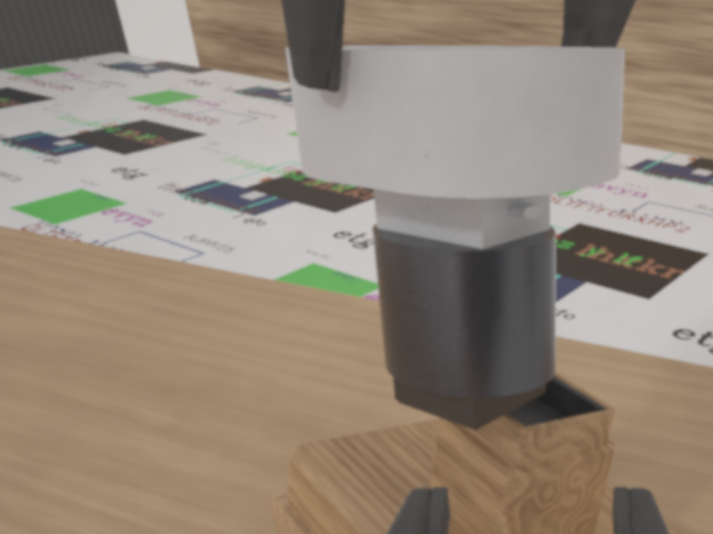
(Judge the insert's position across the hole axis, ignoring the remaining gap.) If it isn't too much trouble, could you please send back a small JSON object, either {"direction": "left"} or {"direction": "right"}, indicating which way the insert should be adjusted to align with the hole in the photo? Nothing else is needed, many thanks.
{"direction": "right"}
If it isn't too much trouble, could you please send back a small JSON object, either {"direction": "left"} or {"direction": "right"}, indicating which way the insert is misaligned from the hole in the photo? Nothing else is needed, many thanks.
{"direction": "left"}
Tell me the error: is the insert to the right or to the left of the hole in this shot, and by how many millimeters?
To the left, 13.2 millimeters
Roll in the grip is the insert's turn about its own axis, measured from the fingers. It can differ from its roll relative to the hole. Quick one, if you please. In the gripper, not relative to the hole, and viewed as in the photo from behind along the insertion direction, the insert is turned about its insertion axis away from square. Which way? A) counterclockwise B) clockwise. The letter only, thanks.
A
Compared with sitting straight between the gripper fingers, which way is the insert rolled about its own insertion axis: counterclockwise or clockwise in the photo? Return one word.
counterclockwise
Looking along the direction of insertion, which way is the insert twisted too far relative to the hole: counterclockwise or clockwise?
counterclockwise
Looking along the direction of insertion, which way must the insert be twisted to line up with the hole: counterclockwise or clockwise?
clockwise
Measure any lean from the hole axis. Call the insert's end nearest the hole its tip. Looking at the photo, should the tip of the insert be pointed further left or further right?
It should be pointed further left.
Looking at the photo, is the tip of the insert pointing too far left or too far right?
It's pointing too far right.
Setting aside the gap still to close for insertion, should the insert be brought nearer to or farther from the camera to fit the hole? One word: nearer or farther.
farther
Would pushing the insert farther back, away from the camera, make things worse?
No
